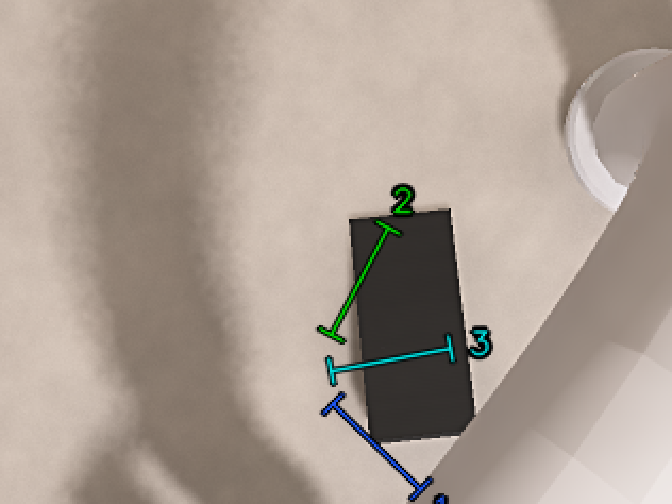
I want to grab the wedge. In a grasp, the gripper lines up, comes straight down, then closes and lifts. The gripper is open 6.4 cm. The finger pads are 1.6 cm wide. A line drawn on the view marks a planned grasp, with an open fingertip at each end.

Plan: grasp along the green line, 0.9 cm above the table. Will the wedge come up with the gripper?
No.
